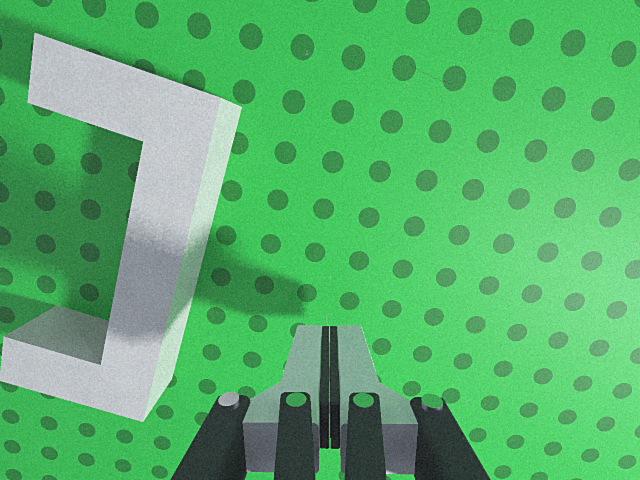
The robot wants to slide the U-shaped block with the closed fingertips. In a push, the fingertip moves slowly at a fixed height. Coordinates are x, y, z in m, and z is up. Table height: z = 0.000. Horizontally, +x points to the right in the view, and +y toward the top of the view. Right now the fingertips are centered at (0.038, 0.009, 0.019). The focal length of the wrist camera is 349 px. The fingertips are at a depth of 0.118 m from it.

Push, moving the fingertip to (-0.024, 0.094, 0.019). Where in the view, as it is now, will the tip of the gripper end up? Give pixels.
(109, 69)

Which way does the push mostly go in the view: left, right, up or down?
up

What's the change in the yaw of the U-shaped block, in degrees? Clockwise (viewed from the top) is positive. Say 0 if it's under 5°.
-28
